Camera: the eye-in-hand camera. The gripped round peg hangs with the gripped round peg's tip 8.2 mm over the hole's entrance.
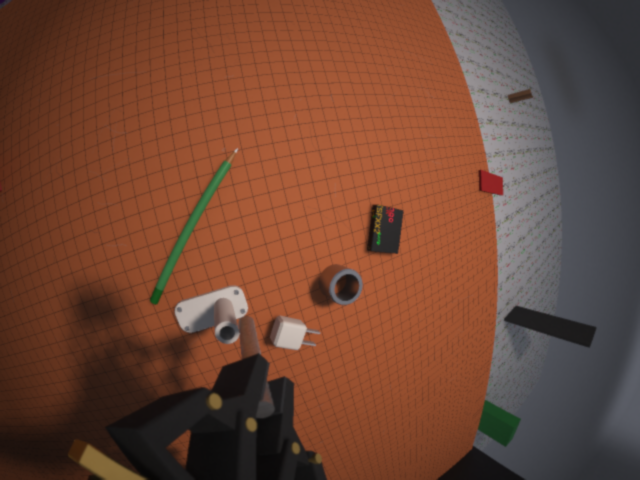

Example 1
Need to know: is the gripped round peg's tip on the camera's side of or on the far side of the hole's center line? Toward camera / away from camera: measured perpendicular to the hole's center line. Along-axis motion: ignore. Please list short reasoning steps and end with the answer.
Tip at (246,322), hole at (227,333)
Gap along the axis ≈ 8.2 mm
Pushed straight in, it lands at (244,317)
Its miss has a component of 11.5 px towards the camera
Scale that way ≈ 1.41 px/mm
Offset = 11.5 / 1.41 = 8.2 mm
Final answer: Camera's side
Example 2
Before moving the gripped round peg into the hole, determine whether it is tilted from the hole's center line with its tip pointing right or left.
Right
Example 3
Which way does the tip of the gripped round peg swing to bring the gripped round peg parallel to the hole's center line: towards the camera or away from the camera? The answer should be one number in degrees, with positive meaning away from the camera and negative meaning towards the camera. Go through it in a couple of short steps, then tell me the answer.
Tip at (246,322)
50 mm back along its center line: (254,374)
If it were straight, that would be at (261,365)
The difference has a component of 7.0 px away from the camera
At about 1.81 px/mm, that's 7.0 / 1.81 = 3.9 mm
Its back end leans asin(3.9 / 50) = 4° that way, so its tip points towards the camera
Final answer: 4
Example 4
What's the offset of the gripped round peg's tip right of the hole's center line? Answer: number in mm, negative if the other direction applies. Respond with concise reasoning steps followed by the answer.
Tip at (246,322), hole at (227,333)
Gap along the axis ≈ 8.2 mm
Pushed straight in, it lands at (244,317)
Its miss has a component of 20.6 px right
Scale that way ≈ 1.52 px/mm
Offset = 20.6 / 1.52 = 13.6 mm
Final answer: 13.6
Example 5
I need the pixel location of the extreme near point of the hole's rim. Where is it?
(225,326)
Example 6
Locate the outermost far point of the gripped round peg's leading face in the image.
(247,329)
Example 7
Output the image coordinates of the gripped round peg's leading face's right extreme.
(254,321)
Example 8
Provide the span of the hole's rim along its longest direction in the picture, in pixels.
16
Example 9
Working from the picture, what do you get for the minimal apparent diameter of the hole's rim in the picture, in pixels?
14
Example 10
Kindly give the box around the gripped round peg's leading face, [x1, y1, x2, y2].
[238, 315, 254, 329]
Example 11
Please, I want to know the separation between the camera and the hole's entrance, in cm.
17.3 cm
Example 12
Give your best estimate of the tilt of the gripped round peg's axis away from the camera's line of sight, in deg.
28
